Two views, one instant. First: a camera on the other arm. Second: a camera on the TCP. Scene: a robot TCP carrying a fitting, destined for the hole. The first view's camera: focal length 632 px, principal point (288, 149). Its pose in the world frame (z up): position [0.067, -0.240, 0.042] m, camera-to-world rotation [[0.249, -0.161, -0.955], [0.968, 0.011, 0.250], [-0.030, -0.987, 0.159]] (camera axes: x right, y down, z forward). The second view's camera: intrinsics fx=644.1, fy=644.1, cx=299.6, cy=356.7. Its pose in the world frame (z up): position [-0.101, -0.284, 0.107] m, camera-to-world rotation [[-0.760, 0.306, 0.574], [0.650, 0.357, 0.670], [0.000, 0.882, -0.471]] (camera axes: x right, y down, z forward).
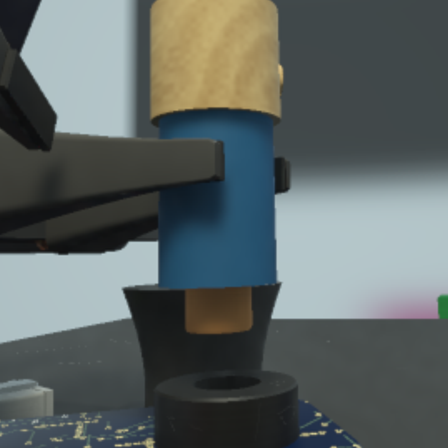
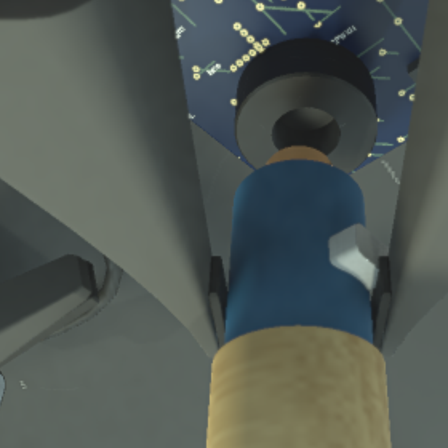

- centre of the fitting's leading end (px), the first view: (219, 329)
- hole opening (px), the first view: (226, 382)
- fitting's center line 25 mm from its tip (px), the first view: (217, 188)
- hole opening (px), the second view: (306, 135)
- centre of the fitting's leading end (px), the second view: (299, 171)
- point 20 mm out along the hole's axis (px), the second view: (306, 225)
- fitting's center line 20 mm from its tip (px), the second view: (298, 269)
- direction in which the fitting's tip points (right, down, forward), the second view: [0.00, -0.88, 0.47]
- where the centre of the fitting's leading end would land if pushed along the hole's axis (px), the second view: (299, 132)
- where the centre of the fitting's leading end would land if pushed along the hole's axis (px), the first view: (219, 383)

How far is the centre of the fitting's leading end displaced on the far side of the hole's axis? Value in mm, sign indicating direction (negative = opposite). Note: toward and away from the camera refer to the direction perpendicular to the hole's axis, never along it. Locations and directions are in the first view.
-1

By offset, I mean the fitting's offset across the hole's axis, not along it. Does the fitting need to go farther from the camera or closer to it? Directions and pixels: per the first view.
Farther from the camera, by 1 mm.

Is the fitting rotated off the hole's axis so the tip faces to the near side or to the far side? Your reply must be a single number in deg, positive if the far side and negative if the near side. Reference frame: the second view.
0
